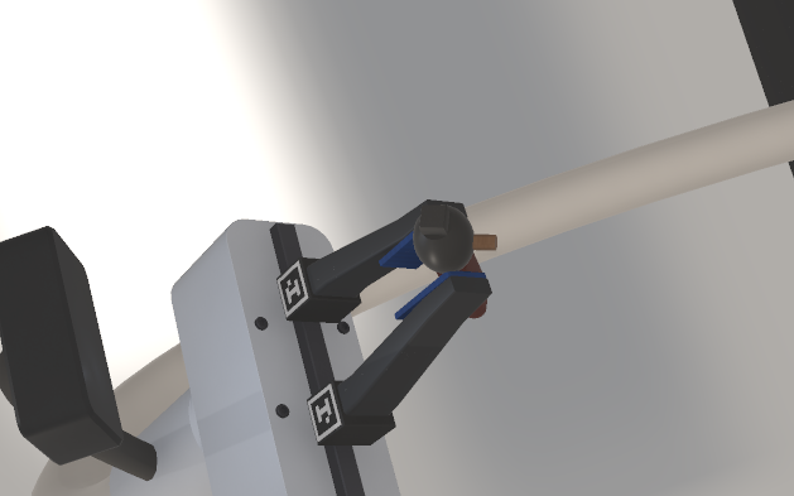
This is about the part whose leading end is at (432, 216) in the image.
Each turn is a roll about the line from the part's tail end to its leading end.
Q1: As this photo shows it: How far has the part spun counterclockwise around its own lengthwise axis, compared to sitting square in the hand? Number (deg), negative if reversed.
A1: -21.5
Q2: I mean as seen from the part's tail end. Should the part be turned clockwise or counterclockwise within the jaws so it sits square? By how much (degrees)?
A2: Clockwise, 21.5 degrees
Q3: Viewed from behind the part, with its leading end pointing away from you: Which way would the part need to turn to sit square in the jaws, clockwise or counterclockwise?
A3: Clockwise
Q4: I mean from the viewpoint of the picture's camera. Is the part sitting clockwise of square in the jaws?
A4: Yes
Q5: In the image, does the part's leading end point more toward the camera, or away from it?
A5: Toward
